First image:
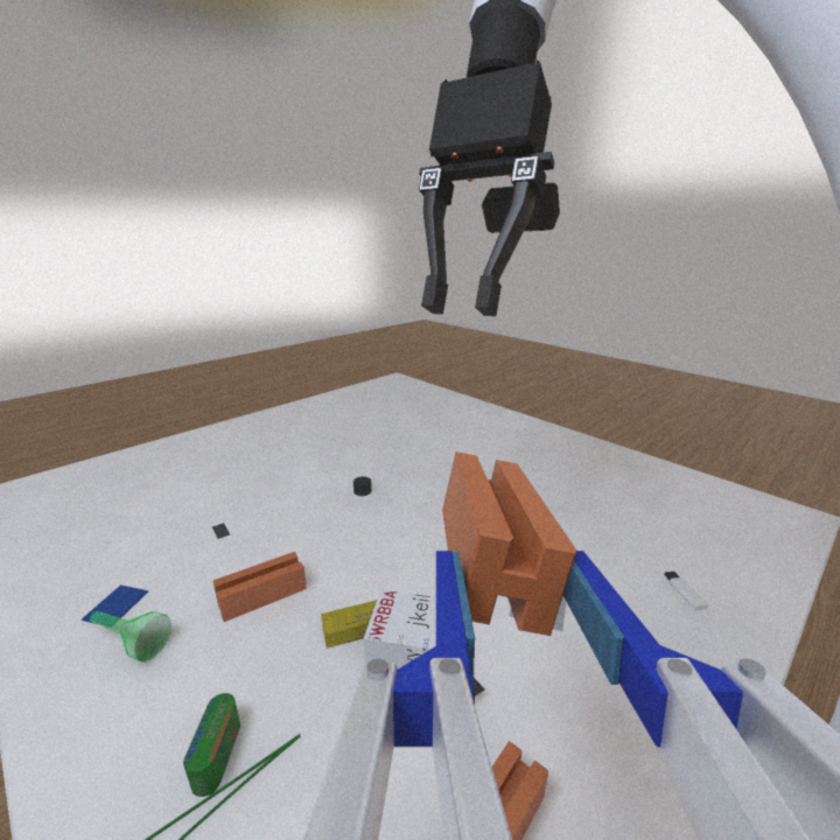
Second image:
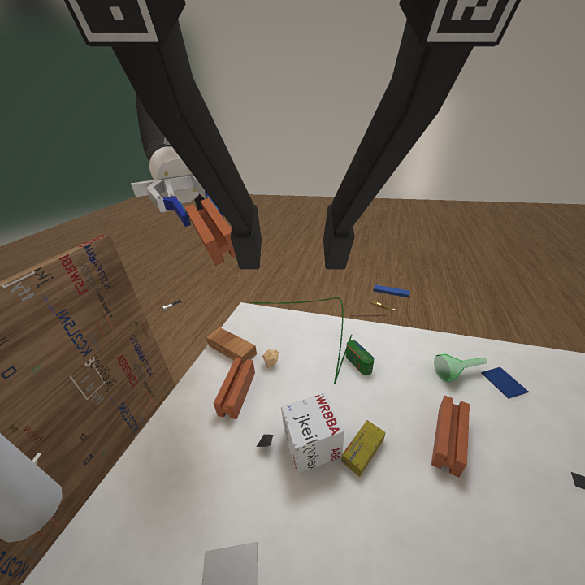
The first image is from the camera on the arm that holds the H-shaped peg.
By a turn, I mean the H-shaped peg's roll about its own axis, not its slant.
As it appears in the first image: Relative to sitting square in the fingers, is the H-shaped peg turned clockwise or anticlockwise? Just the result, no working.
Clockwise
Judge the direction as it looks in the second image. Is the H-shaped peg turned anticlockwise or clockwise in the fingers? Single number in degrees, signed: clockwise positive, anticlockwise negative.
-11
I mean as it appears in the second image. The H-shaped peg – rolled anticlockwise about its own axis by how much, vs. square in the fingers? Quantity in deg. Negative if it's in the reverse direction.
11
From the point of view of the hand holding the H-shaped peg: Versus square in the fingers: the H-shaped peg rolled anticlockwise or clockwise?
Clockwise
